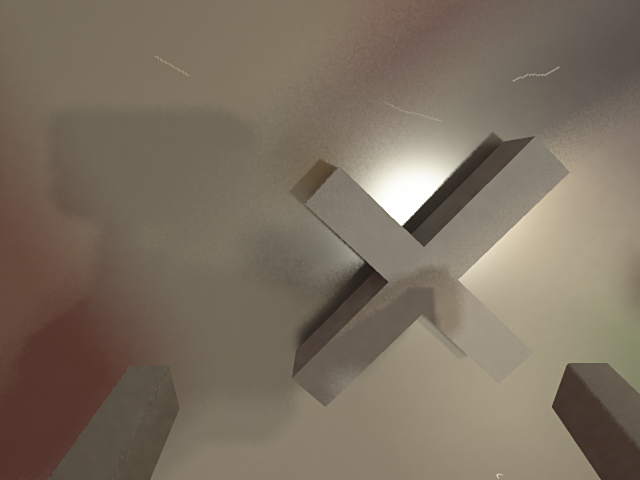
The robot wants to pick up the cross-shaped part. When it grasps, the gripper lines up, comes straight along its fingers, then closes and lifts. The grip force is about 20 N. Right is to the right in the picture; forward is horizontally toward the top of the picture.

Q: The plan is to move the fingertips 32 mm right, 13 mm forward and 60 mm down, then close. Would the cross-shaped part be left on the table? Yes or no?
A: Yes

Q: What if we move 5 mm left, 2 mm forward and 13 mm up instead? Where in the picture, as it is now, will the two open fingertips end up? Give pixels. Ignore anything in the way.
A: [122, 415] and [575, 413]

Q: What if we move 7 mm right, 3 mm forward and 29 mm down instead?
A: [231, 328] and [523, 326]

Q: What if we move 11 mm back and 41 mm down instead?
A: [222, 350] and [481, 348]

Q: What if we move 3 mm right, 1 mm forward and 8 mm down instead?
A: [199, 368] and [553, 366]

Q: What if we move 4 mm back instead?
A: [175, 403] and [557, 401]

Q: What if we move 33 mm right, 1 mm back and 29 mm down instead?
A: [314, 337] and [604, 335]
